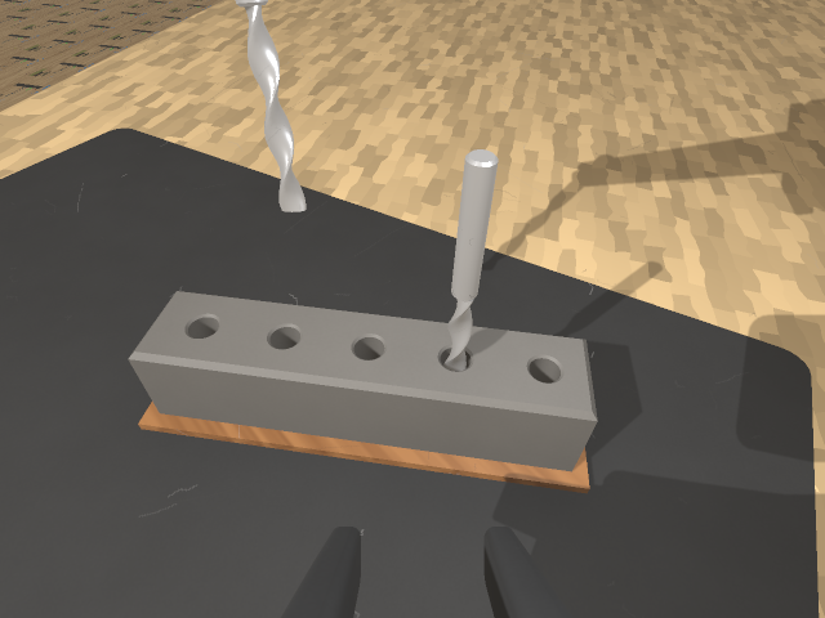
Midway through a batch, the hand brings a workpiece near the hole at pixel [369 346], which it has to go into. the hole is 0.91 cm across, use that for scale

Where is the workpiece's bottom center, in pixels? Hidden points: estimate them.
(294, 209)

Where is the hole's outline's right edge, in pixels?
(384, 344)

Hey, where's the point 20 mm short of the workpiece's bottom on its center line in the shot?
(278, 132)

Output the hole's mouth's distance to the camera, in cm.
15.0 cm

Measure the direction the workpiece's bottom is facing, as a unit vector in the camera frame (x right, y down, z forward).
[0.06, 0.84, 0.54]

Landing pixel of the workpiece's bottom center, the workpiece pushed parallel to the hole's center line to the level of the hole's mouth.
(310, 308)

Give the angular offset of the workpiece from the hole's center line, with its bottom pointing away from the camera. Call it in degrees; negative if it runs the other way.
-12.7

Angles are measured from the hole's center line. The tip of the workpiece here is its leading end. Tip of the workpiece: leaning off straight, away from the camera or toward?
Toward

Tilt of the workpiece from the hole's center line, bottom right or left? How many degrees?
2.7° right

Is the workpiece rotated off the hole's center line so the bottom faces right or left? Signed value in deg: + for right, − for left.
2.7

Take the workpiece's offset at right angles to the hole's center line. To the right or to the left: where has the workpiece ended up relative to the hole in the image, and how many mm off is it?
To the left, 16.3 mm

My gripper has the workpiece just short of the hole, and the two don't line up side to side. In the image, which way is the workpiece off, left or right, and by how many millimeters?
Left, 16.3 mm

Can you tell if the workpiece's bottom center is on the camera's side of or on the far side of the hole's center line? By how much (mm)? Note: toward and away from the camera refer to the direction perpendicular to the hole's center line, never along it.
19.0 mm to the far side

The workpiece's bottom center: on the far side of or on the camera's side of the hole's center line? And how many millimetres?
19.0 mm to the far side
